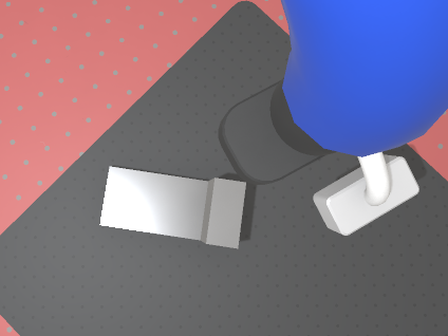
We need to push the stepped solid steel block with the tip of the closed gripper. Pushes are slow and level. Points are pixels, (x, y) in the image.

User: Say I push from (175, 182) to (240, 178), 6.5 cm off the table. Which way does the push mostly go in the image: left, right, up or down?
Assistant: right

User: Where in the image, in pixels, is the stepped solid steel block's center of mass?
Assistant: (190, 208)

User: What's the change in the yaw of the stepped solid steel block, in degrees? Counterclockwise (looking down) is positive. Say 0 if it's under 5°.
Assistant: -23
